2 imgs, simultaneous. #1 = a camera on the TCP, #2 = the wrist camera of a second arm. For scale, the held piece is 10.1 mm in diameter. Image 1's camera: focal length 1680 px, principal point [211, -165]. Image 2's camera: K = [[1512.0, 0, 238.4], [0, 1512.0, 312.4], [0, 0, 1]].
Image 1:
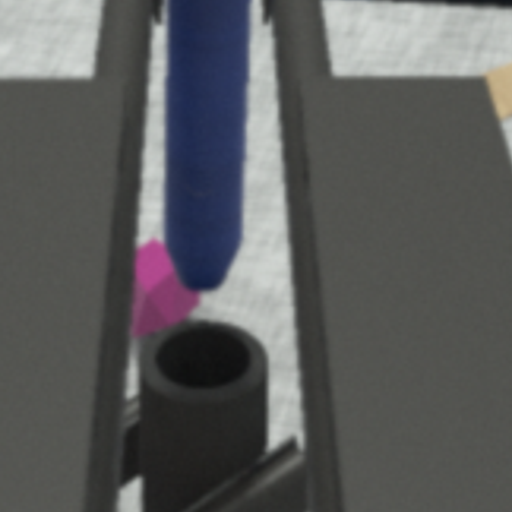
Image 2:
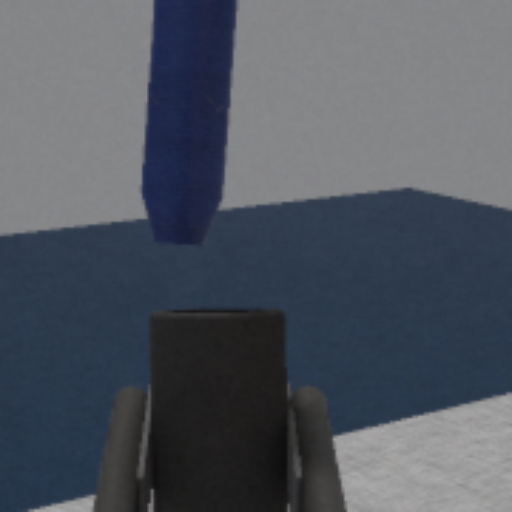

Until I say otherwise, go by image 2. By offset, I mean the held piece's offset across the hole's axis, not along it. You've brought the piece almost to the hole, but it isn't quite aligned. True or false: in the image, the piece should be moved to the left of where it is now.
False
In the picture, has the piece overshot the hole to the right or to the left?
It has overshot to the left.
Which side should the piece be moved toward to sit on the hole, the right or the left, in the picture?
right
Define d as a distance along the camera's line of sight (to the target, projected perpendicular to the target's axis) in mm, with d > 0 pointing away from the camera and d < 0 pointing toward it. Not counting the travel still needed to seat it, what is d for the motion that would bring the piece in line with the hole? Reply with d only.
-2.9
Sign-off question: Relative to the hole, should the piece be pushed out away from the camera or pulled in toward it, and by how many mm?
In toward the camera, 2.9 mm
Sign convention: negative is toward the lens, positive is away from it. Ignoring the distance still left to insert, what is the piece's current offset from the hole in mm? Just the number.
2.9
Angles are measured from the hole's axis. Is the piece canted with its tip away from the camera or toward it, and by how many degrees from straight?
Tip away from the camera, 2°
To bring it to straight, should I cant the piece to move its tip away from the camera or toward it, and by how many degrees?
Tip toward the camera, 2°
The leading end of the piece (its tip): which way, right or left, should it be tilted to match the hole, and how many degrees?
Right, 5°
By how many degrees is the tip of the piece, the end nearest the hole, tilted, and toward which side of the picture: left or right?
5° to the left
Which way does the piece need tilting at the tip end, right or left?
Right
